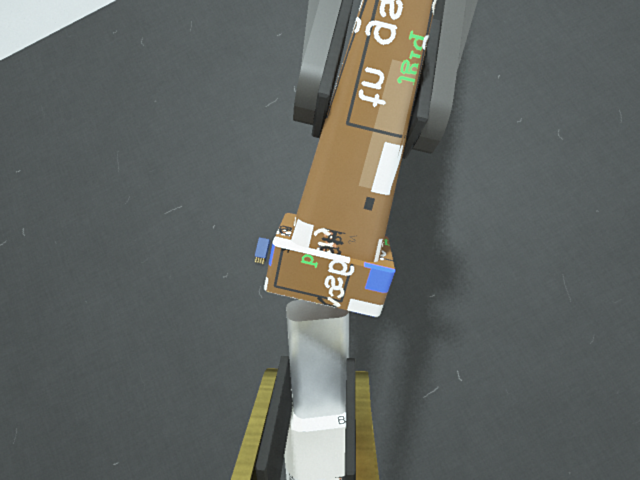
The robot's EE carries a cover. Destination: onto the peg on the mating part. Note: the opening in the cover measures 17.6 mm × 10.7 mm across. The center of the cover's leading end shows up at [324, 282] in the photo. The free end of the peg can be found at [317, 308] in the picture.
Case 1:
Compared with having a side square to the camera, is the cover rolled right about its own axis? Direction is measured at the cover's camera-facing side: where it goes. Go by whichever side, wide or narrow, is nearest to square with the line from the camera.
Yes
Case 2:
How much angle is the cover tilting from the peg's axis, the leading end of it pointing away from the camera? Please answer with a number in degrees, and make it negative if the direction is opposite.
-1.7
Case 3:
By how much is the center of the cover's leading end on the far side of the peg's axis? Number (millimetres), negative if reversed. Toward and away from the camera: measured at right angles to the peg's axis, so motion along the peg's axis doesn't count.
1
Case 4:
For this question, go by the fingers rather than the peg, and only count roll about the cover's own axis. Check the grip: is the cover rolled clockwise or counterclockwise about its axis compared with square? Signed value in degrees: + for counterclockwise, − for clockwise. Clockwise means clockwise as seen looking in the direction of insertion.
0.0
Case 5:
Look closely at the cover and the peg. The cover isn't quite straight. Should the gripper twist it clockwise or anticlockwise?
anticlockwise
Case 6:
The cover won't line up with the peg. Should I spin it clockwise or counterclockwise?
Spin it 11.2° counterclockwise.
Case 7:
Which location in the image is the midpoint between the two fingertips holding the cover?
[365, 129]
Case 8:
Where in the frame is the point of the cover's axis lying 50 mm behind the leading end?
[378, 77]
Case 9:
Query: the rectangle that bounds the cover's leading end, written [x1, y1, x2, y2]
[262, 252, 380, 318]
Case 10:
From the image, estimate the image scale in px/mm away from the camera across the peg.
2.3
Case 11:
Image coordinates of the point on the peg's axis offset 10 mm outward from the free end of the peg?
[316, 276]
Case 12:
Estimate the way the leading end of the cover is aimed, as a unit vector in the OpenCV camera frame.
[-0.22, 0.89, 0.41]
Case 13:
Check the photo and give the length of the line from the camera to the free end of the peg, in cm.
10.9 cm
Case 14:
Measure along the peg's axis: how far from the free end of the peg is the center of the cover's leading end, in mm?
8 mm
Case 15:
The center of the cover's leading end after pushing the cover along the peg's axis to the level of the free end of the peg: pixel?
[324, 306]
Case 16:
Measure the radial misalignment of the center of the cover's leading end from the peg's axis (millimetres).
2 mm
